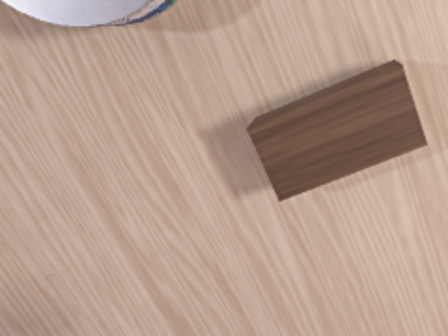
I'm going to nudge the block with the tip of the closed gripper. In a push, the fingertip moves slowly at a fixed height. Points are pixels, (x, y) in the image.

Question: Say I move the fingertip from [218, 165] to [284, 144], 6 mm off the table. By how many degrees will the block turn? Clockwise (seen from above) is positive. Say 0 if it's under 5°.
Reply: 0
